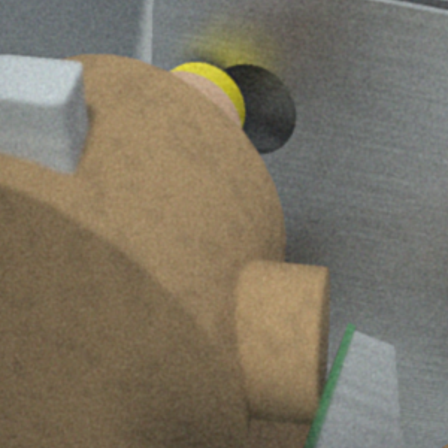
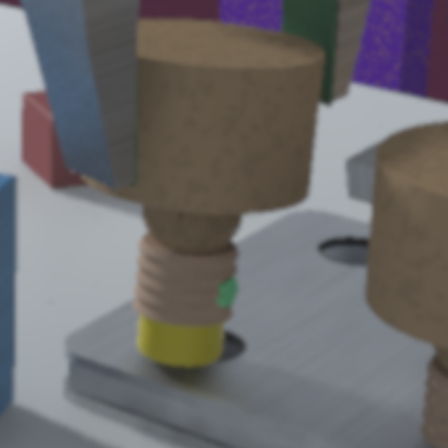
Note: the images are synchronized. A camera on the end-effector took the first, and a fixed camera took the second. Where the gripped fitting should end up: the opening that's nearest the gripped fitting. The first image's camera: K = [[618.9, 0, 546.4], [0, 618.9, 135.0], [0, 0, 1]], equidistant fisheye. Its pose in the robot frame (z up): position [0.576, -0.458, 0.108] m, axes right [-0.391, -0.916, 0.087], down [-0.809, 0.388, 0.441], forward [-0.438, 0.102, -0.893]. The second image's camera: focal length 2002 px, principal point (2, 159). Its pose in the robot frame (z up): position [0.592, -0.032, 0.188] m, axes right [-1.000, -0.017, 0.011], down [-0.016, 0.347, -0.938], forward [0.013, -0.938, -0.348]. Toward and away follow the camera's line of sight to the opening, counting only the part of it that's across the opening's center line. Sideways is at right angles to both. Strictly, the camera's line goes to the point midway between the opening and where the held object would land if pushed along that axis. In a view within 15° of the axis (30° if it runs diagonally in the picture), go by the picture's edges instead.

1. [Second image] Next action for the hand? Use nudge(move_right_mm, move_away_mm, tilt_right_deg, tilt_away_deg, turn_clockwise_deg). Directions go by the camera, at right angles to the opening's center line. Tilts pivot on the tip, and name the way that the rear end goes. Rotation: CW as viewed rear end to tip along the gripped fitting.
nudge(4.7, 7.6, -2, -6, 0)
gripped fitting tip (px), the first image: (201, 105)
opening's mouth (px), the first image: (250, 110)
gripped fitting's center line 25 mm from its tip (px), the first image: (152, 176)
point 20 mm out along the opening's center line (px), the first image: (207, 165)
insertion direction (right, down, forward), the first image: [-0.09, -0.44, 0.89]
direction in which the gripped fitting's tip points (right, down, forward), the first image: [-0.19, -0.44, 0.87]
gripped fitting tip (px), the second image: (179, 351)
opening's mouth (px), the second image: (202, 344)
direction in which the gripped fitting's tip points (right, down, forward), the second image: [-0.06, 0.96, 0.26]
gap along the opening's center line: 1.7 mm
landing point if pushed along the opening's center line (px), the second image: (178, 359)
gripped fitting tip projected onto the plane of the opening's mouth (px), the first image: (205, 102)
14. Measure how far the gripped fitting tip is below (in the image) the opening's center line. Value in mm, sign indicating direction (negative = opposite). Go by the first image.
-7.2
